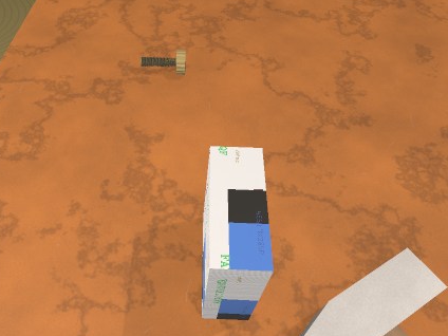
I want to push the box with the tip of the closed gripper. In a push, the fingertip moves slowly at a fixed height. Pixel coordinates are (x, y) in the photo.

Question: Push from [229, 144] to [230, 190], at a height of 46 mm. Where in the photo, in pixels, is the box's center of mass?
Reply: [230, 237]

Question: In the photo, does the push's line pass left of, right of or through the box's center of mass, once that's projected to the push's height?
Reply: Through it

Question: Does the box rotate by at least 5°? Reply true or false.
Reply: false
